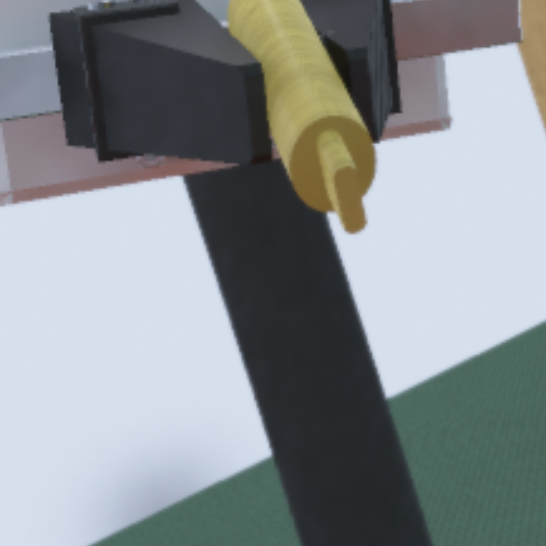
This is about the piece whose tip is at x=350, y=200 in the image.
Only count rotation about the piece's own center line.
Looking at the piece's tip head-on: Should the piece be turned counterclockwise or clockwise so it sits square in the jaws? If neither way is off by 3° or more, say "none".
Clockwise

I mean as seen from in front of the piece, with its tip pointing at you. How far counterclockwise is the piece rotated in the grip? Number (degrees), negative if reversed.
+11

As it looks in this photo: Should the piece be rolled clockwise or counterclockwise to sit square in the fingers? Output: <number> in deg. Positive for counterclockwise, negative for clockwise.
-11

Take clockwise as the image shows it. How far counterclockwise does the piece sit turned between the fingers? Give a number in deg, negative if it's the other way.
+11
